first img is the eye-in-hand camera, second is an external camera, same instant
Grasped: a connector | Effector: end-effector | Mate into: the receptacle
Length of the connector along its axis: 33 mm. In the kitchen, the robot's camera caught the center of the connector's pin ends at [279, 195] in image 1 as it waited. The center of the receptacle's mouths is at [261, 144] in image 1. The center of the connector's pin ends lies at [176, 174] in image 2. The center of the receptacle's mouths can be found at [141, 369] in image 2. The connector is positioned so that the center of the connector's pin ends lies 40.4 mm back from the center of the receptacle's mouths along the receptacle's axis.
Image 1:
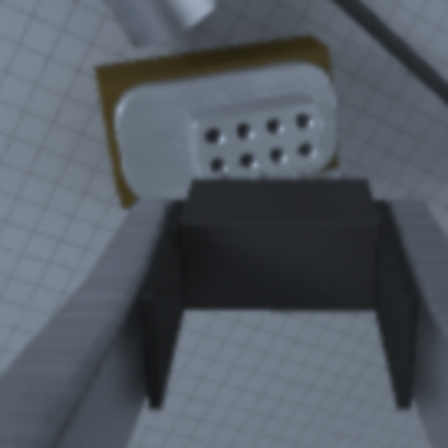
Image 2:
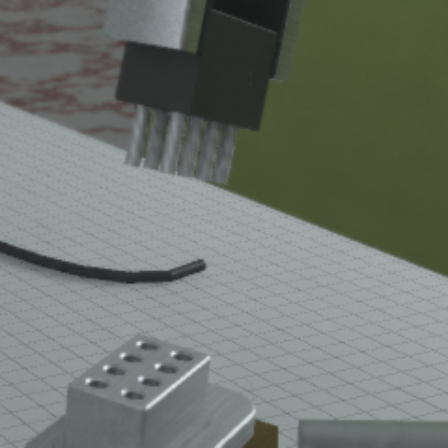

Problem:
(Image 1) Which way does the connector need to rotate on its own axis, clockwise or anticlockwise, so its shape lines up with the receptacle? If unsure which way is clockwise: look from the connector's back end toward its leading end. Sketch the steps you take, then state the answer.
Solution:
Across its leading end, its midline runs from [216, 195] to [343, 195]
Matched to the receptacle, that would run from [216, 201] to [343, 190]
So it's rolled about 6° clockwise
Answer: Anticlockwise
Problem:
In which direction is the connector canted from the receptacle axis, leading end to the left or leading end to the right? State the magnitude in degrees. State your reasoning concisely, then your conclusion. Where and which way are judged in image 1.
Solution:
Leading end at [279, 195]
30 mm back along its center line: [279, 259]
If it were straight, that would be at [330, 248]
The difference has a component of 48.7 px to the left
At about 5.55 px/mm, that's 48.7 / 5.55 = 8.8 mm
Its back end leans asin(8.8 / 30) = 17° that way, so its leading end points to the right
Answer: 17° right
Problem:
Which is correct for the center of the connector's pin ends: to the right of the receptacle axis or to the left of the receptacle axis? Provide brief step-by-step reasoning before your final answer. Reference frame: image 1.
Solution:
Leading end at [279, 195], receptacle at [261, 144]
Gap along the axis ≈ 40.4 mm
Pushed straight in, it lands at [233, 147]
Its miss has a component of 27.6 px to the left
Scale that way ≈ 3.78 px/mm
Offset = 27.6 / 3.78 = 7.3 mm
Answer: Left
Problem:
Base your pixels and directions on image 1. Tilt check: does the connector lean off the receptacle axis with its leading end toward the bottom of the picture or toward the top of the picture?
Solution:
Up
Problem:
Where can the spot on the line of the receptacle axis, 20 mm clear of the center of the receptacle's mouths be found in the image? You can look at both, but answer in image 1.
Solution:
[284, 164]
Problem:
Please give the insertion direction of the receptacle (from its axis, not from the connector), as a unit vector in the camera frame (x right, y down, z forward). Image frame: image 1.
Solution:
[-0.29, -0.30, 0.91]
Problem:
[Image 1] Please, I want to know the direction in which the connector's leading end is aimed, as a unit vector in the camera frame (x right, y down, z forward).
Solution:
[0.00, -0.36, 0.93]
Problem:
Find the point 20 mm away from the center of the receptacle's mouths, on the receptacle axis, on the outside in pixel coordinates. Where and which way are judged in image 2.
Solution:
[150, 277]
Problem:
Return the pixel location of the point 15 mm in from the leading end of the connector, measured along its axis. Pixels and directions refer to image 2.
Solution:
[190, 103]
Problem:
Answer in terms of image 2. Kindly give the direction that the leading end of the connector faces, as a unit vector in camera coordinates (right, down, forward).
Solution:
[-0.21, 0.98, -0.06]
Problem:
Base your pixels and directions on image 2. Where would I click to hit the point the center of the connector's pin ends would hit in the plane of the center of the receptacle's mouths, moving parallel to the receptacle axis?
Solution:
[157, 358]
